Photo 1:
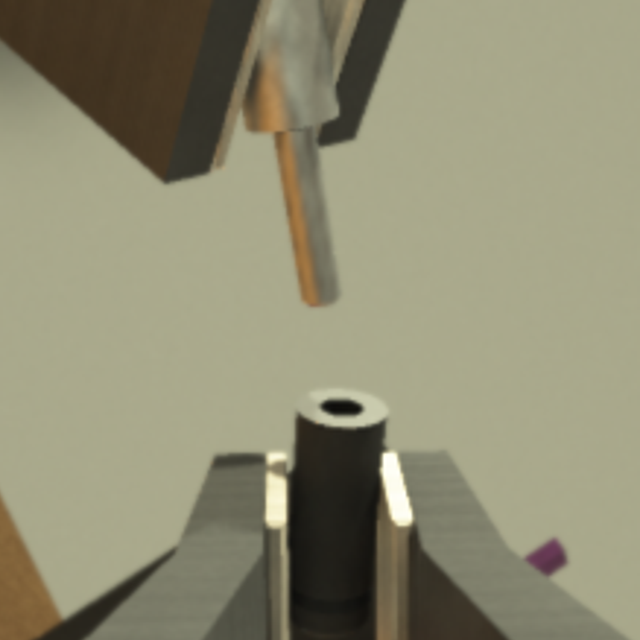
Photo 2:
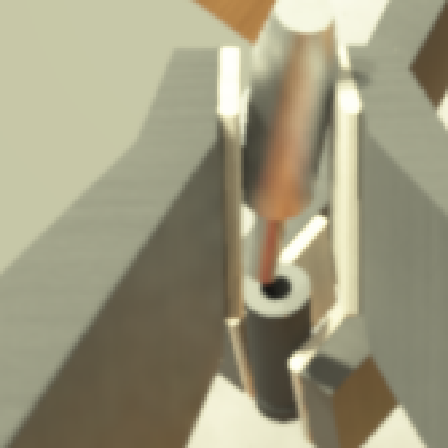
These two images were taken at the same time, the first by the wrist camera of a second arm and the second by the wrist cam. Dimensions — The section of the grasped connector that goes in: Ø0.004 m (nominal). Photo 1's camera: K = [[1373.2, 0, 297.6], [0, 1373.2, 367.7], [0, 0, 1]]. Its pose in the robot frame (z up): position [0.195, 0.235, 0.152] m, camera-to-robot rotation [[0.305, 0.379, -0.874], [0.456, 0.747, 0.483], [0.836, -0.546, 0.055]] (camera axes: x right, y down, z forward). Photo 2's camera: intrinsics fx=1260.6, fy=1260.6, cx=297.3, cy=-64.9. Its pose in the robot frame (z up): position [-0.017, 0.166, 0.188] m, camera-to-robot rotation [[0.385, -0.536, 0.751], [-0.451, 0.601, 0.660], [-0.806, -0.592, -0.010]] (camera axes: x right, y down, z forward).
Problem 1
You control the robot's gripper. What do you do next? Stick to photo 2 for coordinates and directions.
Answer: Tilt the grasped connector's tail end 8° to the left and 10° further from the camera, pivoting on its leading end. Move the grasped connector 1.6 mm to the right and 4.9 mm further from the camera. Then push it straight in.
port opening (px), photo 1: (341, 408)
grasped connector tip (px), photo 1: (322, 302)
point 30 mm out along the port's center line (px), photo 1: (365, 99)
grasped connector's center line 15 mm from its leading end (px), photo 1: (297, 152)
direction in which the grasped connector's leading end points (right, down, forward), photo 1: [0.16, 0.92, 0.35]
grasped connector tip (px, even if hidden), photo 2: (262, 271)
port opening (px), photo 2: (276, 287)
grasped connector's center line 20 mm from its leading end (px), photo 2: (277, 176)
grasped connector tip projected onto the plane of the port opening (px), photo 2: (266, 319)
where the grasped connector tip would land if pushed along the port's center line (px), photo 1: (316, 388)

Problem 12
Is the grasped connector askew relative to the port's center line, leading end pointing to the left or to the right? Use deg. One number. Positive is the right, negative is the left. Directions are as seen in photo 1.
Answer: 13

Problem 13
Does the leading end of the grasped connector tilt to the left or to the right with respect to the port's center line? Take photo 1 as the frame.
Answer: right

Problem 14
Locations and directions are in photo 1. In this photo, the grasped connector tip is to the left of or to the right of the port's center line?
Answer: left
